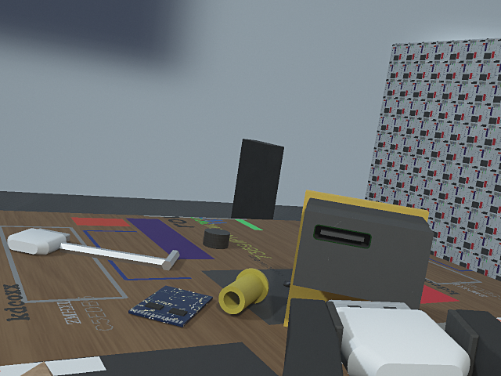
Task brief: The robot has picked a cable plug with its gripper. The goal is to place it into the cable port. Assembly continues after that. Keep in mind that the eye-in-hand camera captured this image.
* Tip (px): (366, 310)
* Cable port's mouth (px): (342, 236)
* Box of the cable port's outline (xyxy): [313, 224, 371, 248]
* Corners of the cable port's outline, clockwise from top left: (315, 224), (371, 234), (368, 248), (313, 238)
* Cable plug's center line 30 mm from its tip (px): (402, 356)
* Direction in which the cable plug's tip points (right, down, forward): [-0.09, -0.16, 0.98]

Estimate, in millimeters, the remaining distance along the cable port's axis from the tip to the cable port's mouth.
Unclear from nearly end-on: probably 72 to 98 mm. A side view would settle it.
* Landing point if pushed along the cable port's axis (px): (359, 249)
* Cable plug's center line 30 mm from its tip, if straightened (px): (370, 349)

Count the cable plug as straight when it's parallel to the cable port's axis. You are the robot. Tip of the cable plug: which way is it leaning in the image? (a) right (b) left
b

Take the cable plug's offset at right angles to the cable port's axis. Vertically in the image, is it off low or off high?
Low

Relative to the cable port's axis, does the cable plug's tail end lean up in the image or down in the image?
Down

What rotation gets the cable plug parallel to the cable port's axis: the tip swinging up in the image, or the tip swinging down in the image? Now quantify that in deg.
Down, 3°

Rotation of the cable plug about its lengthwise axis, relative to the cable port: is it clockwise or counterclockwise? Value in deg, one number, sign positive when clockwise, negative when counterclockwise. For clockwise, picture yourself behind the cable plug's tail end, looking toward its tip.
-4

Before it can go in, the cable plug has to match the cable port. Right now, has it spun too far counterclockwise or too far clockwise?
counterclockwise
